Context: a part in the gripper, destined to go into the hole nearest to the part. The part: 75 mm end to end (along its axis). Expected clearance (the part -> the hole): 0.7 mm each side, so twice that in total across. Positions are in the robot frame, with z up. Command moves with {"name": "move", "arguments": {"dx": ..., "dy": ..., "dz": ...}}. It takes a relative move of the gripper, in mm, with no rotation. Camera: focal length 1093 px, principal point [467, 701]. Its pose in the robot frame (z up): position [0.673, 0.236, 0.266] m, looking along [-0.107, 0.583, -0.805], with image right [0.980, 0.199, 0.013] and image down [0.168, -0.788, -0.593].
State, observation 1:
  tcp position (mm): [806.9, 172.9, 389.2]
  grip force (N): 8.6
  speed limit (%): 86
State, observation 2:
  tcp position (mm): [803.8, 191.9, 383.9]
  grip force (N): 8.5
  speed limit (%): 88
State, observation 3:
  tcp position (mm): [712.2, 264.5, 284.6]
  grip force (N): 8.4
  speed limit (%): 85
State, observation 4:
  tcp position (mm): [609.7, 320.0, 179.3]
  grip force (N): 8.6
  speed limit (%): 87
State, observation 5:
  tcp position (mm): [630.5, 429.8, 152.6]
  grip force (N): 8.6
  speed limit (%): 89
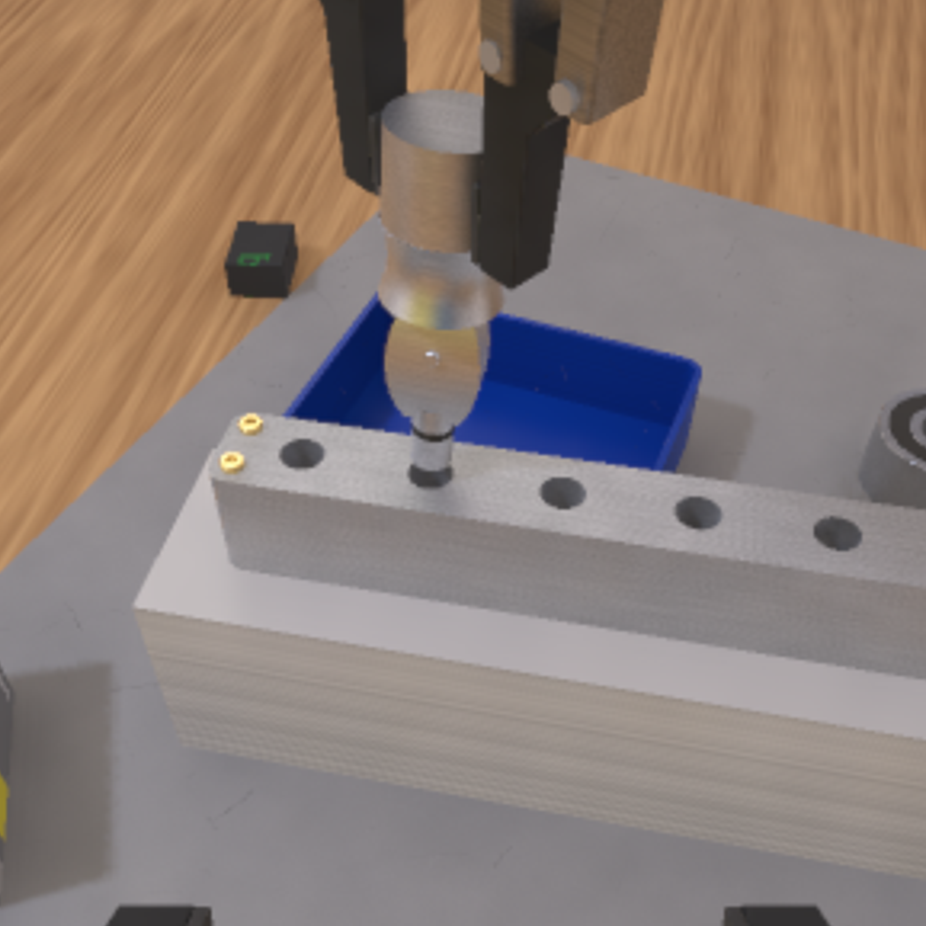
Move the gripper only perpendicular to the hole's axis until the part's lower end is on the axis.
{"name": "move", "arguments": {"dx": -0.1, "dy": -0.2, "dz": 0.0}}

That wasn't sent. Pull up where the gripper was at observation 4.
[609.7, 320.0, 179.3]

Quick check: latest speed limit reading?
89%
